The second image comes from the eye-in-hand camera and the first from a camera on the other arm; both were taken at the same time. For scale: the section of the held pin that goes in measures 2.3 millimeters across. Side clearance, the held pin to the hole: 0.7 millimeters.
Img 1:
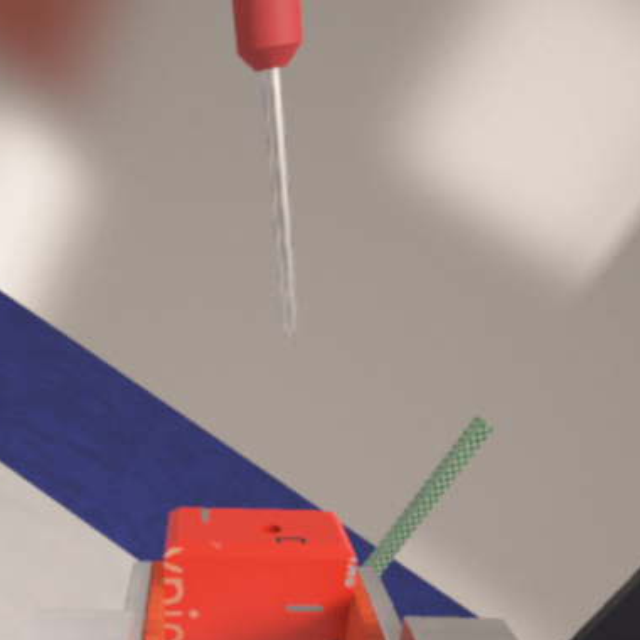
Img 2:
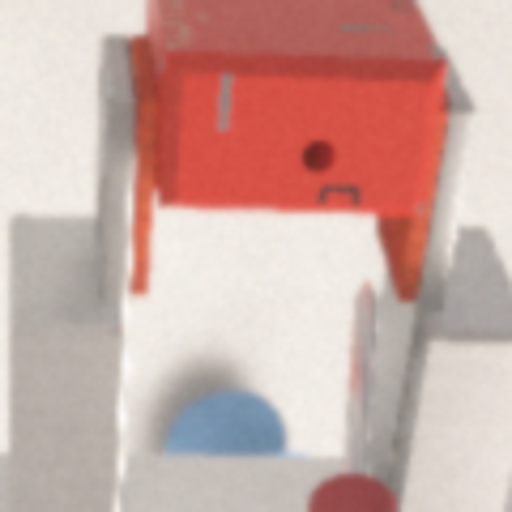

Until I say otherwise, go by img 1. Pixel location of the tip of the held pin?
[292, 347]
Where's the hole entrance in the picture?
[270, 528]
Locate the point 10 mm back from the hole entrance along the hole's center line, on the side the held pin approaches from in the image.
[274, 470]
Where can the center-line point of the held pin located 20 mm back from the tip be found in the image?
[280, 189]
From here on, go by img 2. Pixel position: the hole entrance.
[318, 156]
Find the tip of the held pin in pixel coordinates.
[367, 280]
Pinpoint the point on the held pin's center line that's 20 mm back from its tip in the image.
[359, 405]
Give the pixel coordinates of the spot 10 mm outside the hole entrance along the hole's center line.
[331, 195]
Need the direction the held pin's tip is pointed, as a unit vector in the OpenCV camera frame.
[0.10, -0.72, 0.68]
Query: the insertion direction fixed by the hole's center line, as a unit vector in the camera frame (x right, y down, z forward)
[-0.09, -0.64, 0.76]
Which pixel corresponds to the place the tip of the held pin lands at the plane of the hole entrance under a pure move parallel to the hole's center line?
[327, 159]
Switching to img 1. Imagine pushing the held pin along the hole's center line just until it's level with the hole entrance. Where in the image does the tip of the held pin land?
[277, 529]
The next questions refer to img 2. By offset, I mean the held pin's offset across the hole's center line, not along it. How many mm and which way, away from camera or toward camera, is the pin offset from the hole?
0.8 mm away from the camera.
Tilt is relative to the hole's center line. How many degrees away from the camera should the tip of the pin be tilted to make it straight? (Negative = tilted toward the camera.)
3°
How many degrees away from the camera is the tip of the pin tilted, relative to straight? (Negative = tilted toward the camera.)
-3°
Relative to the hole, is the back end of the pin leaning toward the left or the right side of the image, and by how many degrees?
Toward the left side, 12 degrees
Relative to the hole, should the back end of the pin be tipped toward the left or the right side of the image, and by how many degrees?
Toward the right side, 12 degrees
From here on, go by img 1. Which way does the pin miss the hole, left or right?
right
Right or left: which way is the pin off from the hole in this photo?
It's off to the right.
